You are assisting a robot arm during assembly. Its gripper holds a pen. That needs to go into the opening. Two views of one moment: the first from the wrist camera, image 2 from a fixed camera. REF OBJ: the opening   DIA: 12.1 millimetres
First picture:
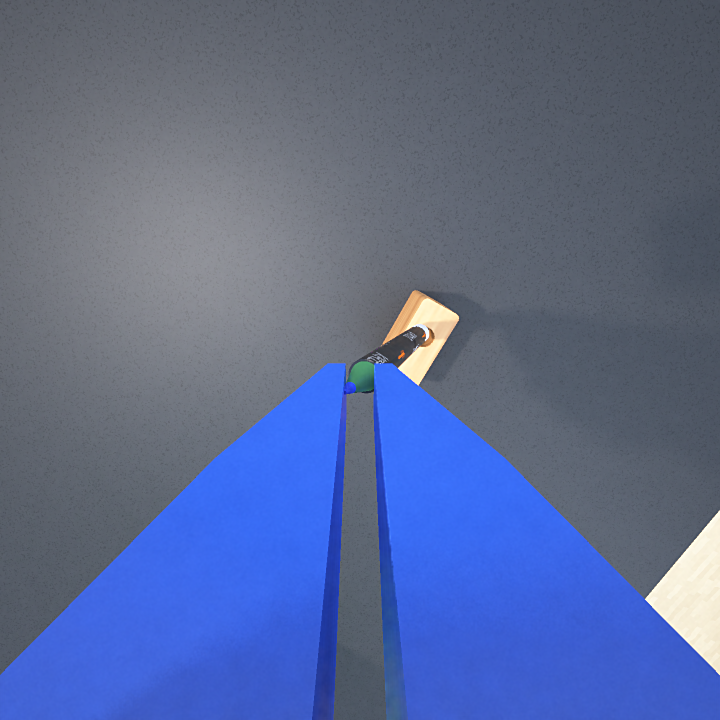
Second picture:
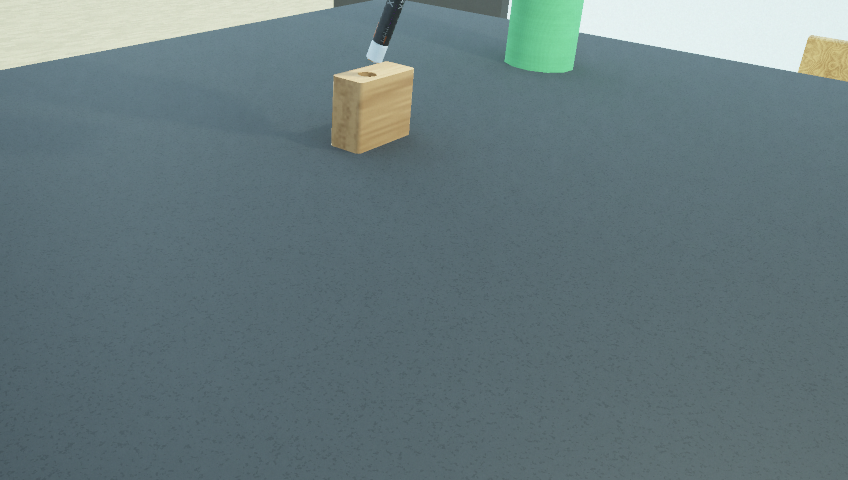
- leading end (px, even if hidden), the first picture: (419, 333)
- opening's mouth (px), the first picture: (424, 337)
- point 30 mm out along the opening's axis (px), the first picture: (433, 350)
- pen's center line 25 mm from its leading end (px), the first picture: (412, 339)
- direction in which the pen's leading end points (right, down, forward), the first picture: [0.30, -0.18, 0.94]
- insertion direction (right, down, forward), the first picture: [0.00, -0.28, 0.96]
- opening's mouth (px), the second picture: (367, 74)
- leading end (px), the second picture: (373, 60)
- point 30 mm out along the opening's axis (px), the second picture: (369, 26)
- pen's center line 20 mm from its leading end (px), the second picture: (384, 30)
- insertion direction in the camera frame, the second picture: [-0.08, 0.90, 0.44]
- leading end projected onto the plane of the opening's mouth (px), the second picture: (372, 76)
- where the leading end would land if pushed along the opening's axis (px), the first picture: (417, 329)

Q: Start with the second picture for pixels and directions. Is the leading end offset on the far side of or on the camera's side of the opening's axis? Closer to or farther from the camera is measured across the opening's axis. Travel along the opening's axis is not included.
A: camera's side

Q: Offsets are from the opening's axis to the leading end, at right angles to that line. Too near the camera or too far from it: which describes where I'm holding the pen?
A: Too near the camera.

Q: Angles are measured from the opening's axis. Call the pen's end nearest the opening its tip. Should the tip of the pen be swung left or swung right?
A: It should be swung right.

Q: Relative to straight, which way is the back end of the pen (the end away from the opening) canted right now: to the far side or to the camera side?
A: Camera side
